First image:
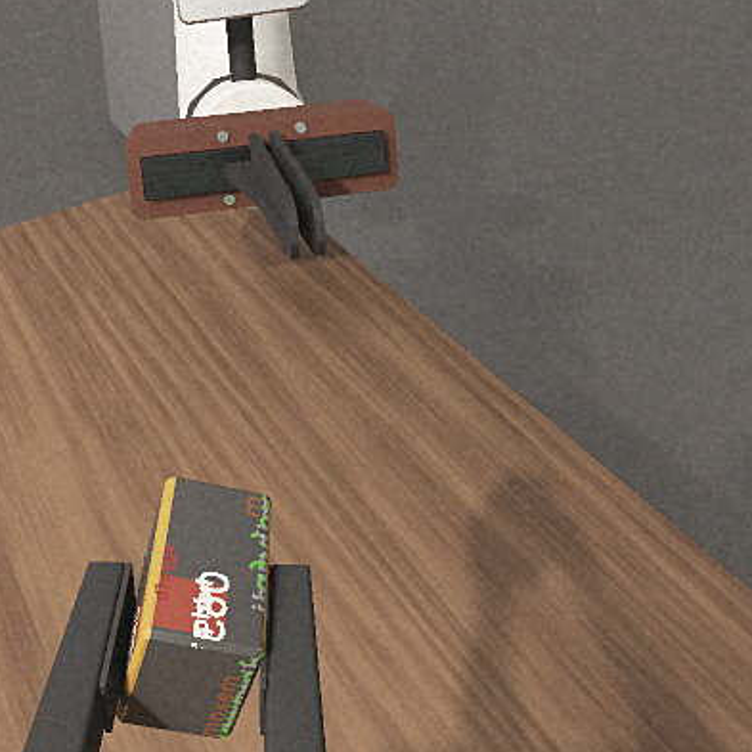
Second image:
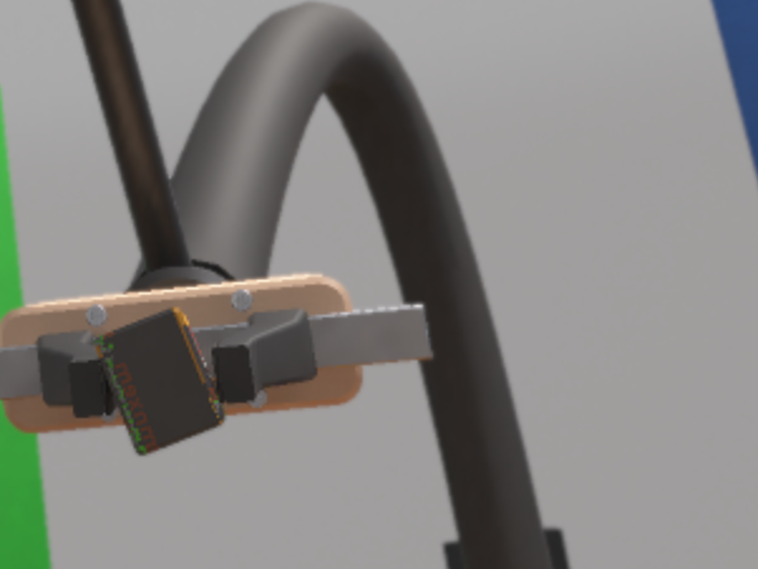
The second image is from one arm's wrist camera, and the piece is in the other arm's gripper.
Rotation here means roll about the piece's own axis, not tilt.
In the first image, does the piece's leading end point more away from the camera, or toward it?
Away

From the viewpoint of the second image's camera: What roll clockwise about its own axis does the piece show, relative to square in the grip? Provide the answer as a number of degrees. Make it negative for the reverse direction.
-15

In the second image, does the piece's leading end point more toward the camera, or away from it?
Toward
